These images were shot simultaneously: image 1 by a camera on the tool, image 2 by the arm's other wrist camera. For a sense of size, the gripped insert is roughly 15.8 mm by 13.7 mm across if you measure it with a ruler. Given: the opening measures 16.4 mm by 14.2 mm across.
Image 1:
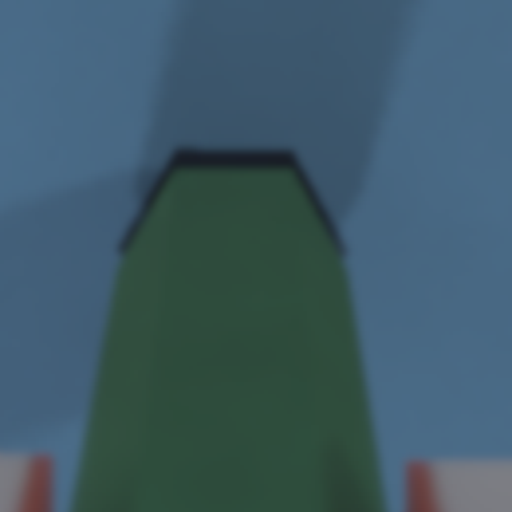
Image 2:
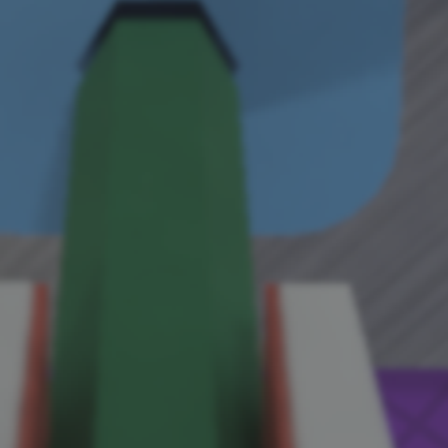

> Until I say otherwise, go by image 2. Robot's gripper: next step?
It's lined up and straight, so slide it straight in.
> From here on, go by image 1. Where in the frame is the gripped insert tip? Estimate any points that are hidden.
(232, 269)
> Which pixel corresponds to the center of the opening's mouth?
(232, 249)
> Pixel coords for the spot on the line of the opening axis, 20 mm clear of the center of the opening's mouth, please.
(231, 316)
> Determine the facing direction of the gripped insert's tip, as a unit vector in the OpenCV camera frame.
[0.01, -0.35, 0.94]
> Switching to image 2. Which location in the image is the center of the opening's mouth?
(157, 65)
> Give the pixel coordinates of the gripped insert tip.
(157, 87)
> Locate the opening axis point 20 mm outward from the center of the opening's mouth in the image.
(157, 139)
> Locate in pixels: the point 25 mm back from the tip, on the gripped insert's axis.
(157, 185)
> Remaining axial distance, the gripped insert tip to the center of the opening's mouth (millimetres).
6 mm
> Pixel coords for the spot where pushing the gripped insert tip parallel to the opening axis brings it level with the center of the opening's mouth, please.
(157, 65)
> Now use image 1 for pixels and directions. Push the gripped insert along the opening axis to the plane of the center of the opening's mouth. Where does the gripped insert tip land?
(232, 249)
